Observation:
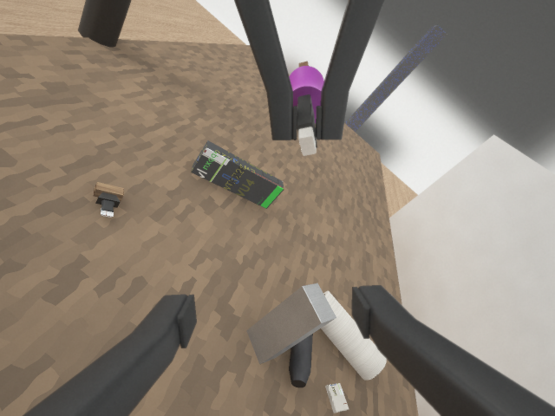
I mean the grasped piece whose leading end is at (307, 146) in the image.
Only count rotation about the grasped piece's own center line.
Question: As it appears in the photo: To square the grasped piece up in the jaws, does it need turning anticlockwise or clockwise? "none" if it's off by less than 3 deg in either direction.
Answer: Clockwise

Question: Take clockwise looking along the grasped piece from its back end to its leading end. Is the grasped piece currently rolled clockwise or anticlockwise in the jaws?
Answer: Clockwise
